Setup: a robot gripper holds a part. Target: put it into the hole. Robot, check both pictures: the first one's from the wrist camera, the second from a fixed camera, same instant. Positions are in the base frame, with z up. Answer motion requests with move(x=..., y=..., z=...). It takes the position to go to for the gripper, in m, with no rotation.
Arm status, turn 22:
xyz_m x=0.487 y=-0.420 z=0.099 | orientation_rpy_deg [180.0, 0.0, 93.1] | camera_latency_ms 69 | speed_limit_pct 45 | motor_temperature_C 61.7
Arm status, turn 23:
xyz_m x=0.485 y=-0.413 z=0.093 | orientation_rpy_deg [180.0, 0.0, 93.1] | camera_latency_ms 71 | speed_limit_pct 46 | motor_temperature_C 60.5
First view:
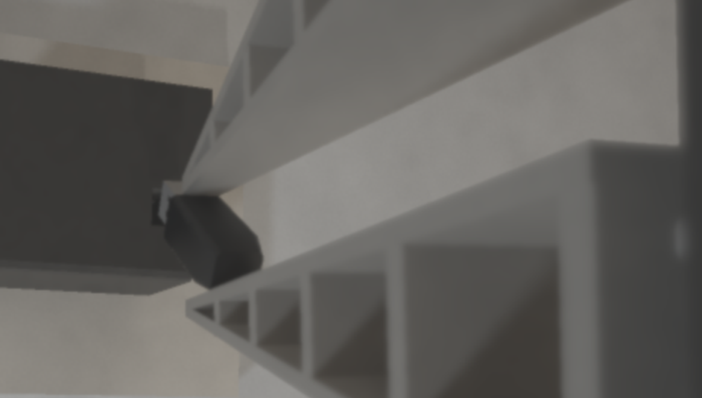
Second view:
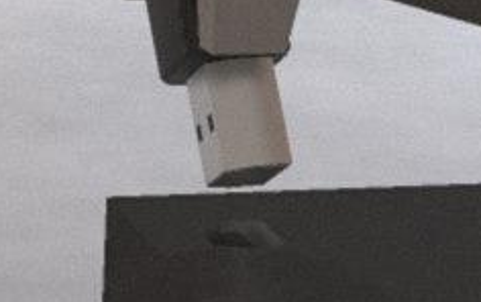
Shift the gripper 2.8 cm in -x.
move(x=0.457, y=-0.413, z=0.093)
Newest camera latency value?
71 ms
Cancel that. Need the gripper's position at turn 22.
x=0.487 y=-0.420 z=0.099
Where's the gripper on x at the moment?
0.485
